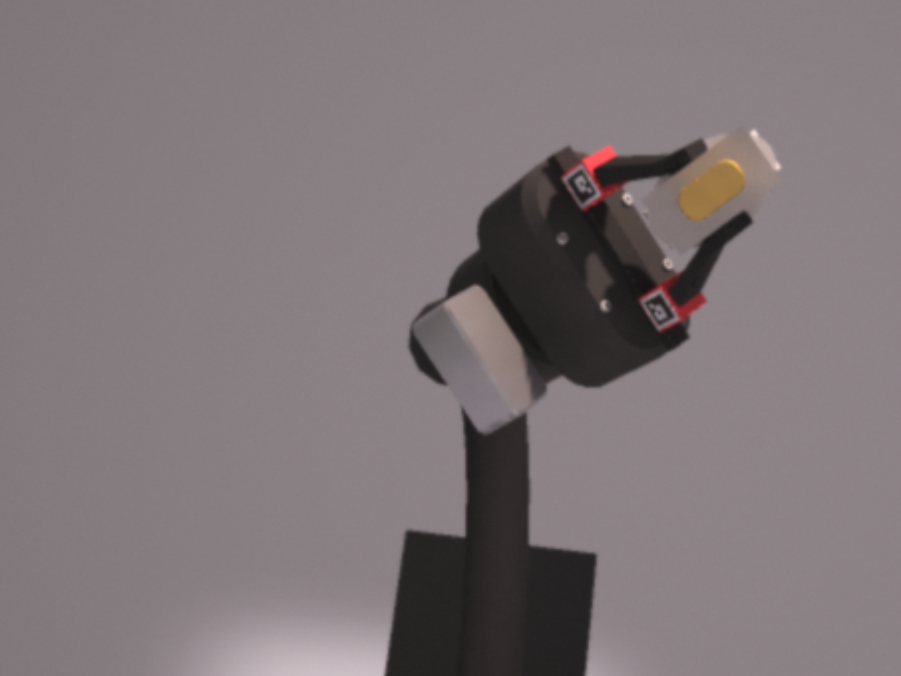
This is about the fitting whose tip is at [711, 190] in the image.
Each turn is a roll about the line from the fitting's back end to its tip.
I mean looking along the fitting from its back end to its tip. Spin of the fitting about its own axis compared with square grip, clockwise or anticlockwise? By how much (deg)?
Clockwise, 4°
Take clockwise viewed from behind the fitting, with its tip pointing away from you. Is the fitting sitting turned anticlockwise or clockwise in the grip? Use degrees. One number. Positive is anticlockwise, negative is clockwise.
-4
